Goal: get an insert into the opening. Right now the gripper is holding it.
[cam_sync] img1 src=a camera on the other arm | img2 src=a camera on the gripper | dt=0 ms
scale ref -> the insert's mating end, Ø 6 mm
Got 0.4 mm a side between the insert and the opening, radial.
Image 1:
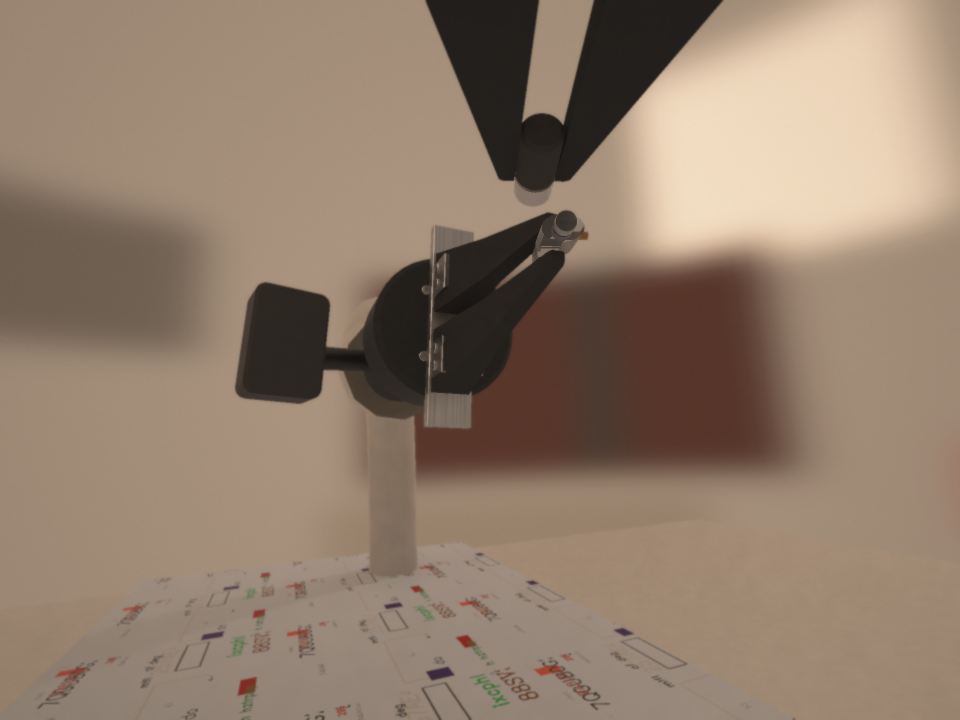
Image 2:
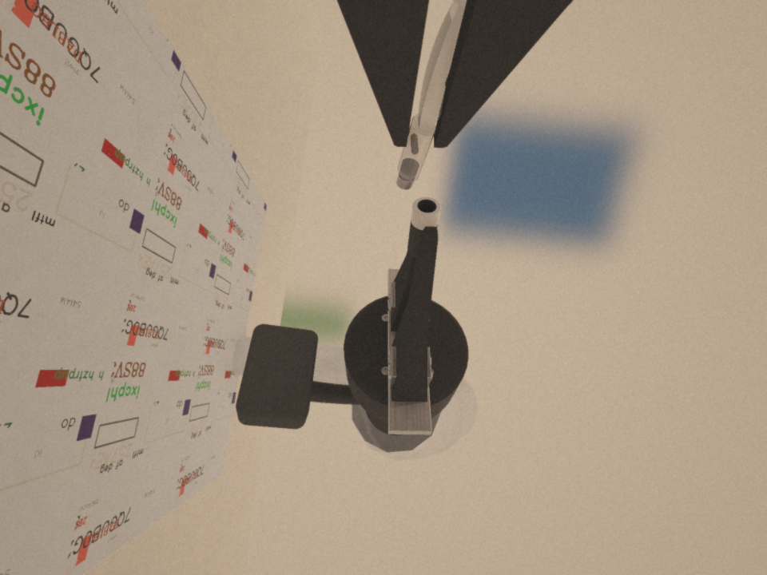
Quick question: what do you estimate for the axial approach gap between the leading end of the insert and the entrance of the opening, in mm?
1.8 mm
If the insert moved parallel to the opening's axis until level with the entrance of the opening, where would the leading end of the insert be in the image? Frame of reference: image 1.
(567, 217)
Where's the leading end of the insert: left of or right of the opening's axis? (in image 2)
left
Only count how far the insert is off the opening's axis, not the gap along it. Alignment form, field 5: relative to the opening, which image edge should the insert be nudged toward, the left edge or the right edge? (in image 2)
Right edge
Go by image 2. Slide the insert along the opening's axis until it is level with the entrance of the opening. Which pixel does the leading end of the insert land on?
(403, 188)
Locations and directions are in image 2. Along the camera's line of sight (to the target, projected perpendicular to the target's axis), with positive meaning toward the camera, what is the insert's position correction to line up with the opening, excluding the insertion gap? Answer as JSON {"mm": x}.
{"mm": 8.0}
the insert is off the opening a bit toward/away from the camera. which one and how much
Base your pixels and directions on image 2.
away, 8.0 mm
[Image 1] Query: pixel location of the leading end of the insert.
(566, 220)
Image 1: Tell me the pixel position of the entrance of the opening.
(532, 190)
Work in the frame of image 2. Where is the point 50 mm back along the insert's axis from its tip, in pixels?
(454, 34)
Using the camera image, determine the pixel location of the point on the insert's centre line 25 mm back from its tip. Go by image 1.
(553, 245)
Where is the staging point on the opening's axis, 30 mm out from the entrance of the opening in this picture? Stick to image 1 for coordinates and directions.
(524, 240)
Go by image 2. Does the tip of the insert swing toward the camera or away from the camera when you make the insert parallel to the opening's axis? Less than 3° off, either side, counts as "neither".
neither
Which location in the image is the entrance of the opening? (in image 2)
(426, 206)
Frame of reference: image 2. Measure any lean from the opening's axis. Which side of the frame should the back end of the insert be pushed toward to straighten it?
Left
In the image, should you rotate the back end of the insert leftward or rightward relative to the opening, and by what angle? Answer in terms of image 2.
Leftward, 11°
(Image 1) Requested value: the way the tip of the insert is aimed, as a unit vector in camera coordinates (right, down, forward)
[-0.02, -0.03, -1.00]
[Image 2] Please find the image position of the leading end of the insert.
(404, 184)
